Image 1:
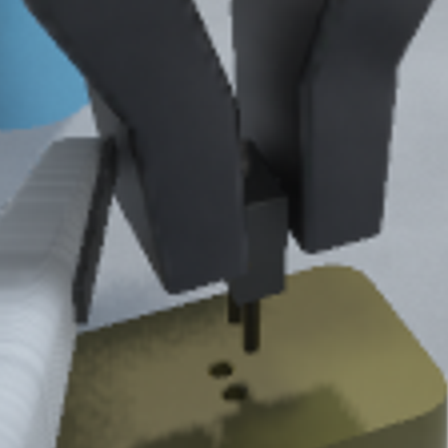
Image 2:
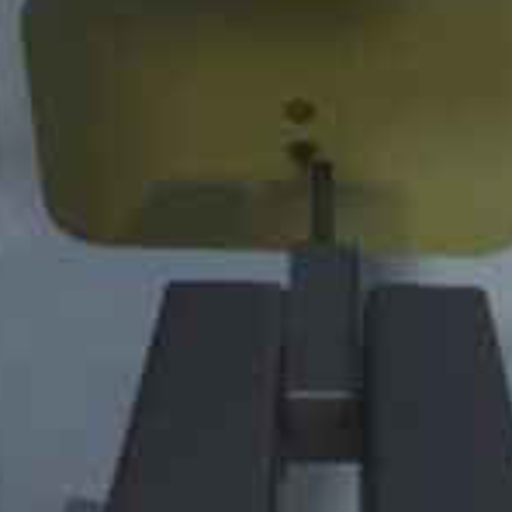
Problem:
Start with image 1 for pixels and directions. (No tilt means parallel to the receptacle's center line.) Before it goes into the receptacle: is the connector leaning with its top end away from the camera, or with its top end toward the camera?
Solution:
toward

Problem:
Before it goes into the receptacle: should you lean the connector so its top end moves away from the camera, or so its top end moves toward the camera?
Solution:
away

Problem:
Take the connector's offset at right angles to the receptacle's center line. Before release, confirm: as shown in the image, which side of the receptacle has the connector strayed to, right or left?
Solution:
Right

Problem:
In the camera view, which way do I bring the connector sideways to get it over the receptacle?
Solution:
To the left

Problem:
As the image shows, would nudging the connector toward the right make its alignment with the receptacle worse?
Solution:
Yes

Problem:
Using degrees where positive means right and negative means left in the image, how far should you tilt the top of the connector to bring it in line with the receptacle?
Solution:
-4°

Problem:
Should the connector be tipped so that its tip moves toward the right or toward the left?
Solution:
Its tip should move toward the right.

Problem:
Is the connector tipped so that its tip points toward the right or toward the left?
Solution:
Its tip points toward the left.
